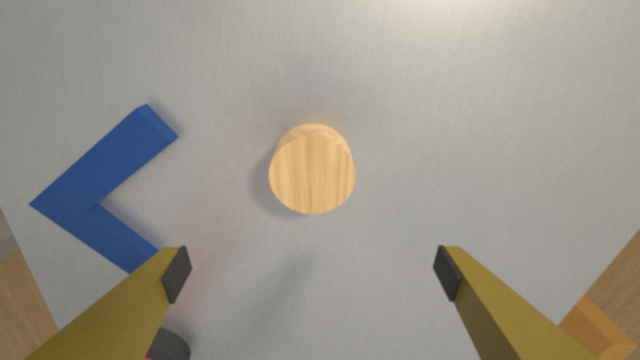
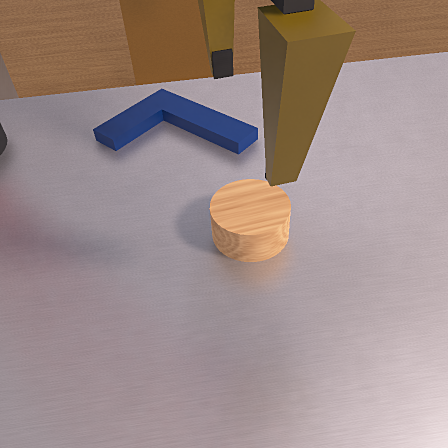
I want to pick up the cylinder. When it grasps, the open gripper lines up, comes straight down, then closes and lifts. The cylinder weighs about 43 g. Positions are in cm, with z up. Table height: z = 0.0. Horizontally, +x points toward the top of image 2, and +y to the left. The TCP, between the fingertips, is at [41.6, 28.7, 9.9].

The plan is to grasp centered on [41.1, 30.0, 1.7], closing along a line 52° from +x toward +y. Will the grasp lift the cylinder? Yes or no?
Yes
